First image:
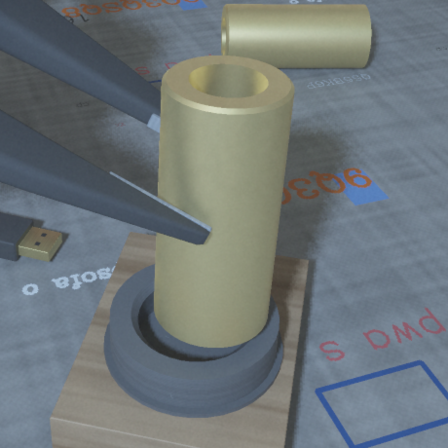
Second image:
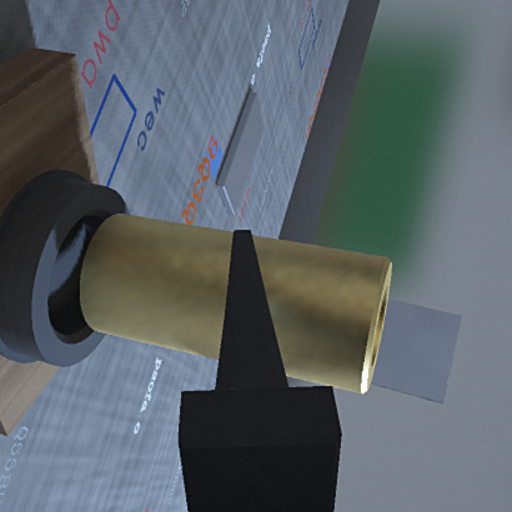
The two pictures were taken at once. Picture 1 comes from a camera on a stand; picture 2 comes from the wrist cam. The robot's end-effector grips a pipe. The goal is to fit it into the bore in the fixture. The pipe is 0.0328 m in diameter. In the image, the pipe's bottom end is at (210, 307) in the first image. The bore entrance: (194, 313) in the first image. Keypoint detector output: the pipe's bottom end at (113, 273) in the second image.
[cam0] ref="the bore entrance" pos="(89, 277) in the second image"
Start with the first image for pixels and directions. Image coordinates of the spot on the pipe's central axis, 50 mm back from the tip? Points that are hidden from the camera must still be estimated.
(222, 157)

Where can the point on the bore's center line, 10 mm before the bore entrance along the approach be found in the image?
(195, 287)

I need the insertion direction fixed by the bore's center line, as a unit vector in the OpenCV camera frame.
[-0.01, 0.85, 0.52]

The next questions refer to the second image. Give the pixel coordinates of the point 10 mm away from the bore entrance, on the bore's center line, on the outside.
(122, 285)

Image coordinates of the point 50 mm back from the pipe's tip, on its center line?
(290, 308)

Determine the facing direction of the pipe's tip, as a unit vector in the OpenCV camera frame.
[-0.94, -0.17, 0.30]

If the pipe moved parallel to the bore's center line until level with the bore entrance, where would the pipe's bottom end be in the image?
(98, 269)

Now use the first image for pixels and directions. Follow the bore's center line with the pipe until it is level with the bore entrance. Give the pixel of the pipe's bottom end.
(210, 319)

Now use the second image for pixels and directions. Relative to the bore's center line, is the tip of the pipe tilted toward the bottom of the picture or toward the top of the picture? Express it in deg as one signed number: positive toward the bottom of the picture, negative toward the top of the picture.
3

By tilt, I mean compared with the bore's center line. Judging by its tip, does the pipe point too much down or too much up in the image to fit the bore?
down

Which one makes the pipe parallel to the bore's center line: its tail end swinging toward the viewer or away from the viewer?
Away

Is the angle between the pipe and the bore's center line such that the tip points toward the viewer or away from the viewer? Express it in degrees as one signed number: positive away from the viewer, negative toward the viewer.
2

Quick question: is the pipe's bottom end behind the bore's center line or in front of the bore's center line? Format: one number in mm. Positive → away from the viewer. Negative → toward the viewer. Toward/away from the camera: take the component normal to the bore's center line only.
4
